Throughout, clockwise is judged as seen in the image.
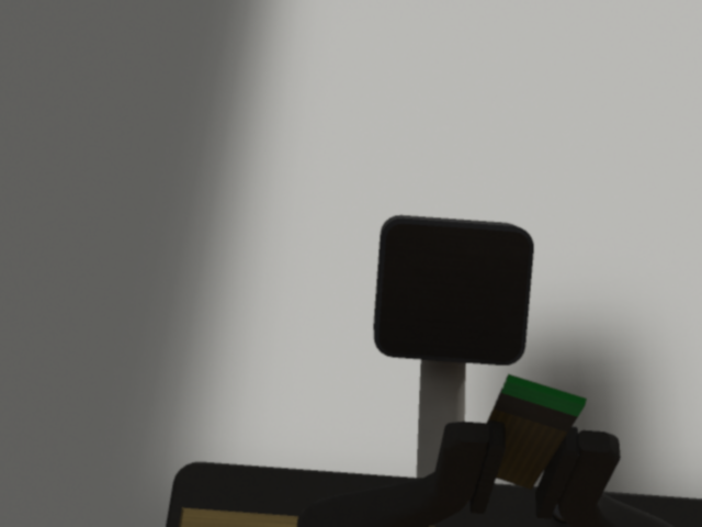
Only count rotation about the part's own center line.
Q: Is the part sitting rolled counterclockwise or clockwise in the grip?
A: clockwise
